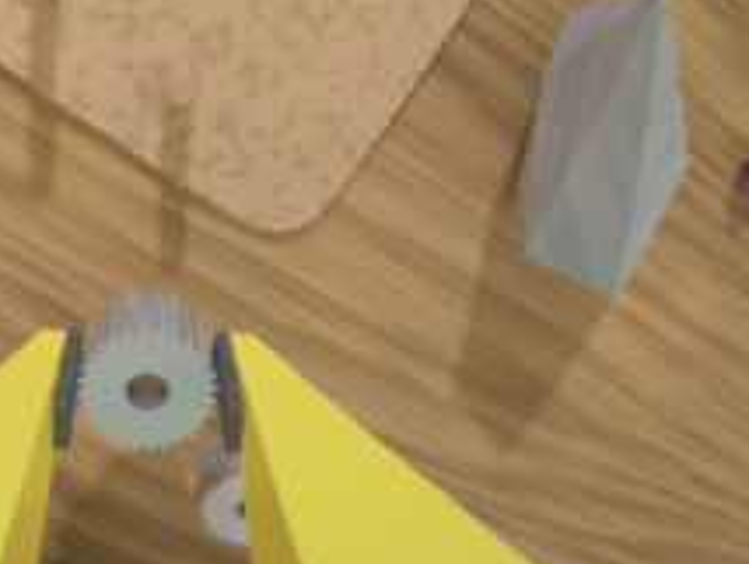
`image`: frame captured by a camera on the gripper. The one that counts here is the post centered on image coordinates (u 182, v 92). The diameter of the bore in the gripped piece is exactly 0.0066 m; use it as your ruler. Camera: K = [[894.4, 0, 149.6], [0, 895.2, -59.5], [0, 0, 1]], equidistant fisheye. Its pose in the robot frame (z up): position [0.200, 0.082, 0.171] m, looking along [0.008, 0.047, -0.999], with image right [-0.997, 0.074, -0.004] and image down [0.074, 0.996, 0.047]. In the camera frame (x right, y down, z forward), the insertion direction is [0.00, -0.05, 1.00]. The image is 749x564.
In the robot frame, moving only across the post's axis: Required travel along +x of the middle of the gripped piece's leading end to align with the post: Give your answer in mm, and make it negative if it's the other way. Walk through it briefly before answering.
Move right ≈ 7.2 mm, along [-1.00, 0.04, 0.00]
Move to the far side ≈ -42.1 mm, along [0.04, 1.00, 0.00]
x: 7.2 × -1.0 + -42.1 × 0.04 = -8.9 mm
Final answer: -8.9

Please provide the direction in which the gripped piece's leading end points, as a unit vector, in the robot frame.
[0.01, 0.06, -1.00]

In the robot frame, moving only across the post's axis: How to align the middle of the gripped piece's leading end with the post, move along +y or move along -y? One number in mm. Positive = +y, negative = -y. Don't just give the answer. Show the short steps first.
Move right ≈ 7.2 mm, along [-1.00, 0.04, 0.00]
Move to the far side ≈ -42.1 mm, along [0.04, 1.00, 0.00]
y: 7.2 × 0.04 + -42.1 × 1.0 = -41.8 mm
Final answer: -41.8

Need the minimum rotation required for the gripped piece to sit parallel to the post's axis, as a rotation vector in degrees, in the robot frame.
[-3, 1, 0]

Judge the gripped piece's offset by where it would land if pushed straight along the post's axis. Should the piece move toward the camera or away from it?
toward
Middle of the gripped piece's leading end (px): (147, 346)
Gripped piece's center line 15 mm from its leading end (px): (147, 387)
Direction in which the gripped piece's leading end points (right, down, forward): [0.00, 0.01, 1.00]
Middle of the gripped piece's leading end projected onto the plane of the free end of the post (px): (147, 325)
